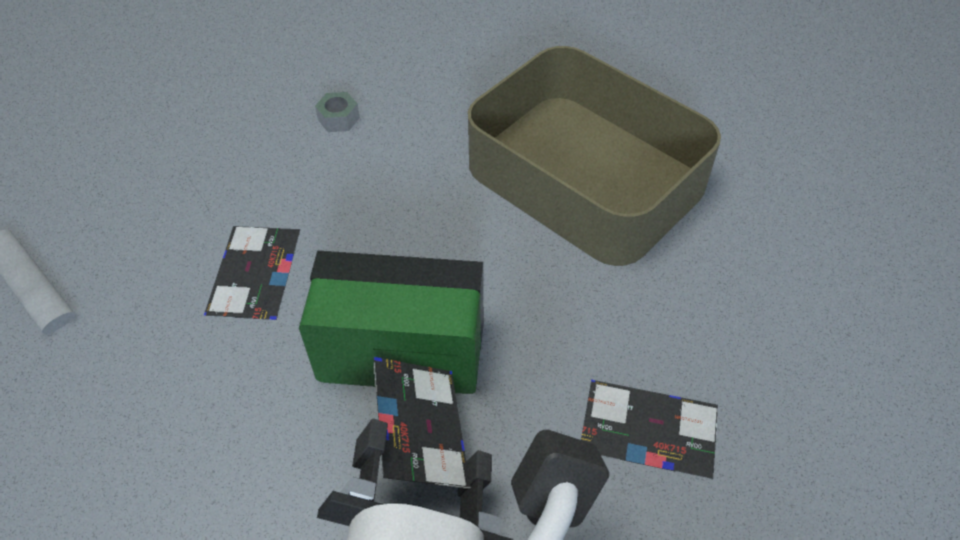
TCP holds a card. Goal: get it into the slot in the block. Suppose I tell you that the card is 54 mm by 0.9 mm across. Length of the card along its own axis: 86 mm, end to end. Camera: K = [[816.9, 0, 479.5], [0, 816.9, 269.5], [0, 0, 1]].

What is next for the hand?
Tilt the card's tail end 12.7° left and 9.7° away from the camera, pivoting on its tip. Twist it 27.0° counterclockwise, as seen from its tail end. Shift the card 8 mm towards the camera. Then push it straight in.
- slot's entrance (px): (415, 352)
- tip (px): (413, 364)
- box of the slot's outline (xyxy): [374, 348, 456, 356]
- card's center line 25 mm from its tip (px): (417, 396)
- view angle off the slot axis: 59.2°
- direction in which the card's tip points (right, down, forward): [-0.15, -0.70, 0.70]
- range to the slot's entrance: 52.3 cm
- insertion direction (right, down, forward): [0.09, -0.79, 0.60]
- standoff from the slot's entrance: 4 mm
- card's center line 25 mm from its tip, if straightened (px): (407, 399)
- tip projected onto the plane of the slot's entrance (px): (414, 358)
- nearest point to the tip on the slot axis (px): (414, 358)
